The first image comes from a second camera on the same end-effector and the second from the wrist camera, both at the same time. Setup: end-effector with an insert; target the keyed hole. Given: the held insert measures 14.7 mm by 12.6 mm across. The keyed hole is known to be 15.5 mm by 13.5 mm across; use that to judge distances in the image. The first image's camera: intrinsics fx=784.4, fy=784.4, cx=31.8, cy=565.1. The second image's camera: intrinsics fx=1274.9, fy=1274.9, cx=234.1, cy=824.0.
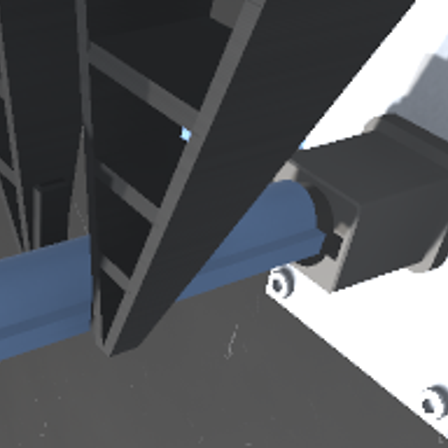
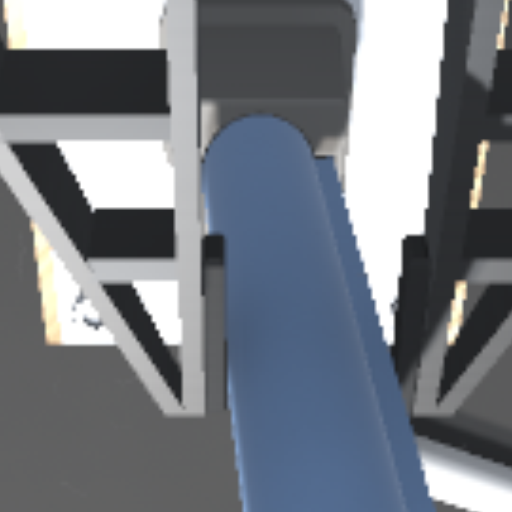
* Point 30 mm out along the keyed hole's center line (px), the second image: (262, 316)
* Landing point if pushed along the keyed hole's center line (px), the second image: (257, 157)
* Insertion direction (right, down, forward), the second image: [0.00, -0.79, 0.61]

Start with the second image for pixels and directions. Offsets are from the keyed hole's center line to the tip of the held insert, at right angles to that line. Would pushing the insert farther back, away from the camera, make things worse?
No

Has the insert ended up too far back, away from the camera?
No
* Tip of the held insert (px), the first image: (288, 220)
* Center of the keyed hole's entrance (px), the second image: (259, 174)
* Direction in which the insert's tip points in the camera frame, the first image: [0.85, -0.39, 0.37]
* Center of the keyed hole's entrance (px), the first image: (304, 225)
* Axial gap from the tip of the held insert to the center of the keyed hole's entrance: 4.1 mm
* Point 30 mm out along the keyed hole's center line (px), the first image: (157, 272)
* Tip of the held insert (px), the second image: (258, 174)
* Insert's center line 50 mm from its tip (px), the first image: (35, 298)

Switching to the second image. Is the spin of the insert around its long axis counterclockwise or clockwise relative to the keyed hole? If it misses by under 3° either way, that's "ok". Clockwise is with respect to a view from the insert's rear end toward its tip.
ok

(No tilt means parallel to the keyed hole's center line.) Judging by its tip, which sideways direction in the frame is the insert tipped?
Left

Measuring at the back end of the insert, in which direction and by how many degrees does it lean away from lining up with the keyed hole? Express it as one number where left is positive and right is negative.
-4.1°
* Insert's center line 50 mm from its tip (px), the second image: (305, 418)
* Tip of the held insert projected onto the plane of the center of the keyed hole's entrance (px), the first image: (307, 214)

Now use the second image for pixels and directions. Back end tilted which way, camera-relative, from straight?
Toward the camera.
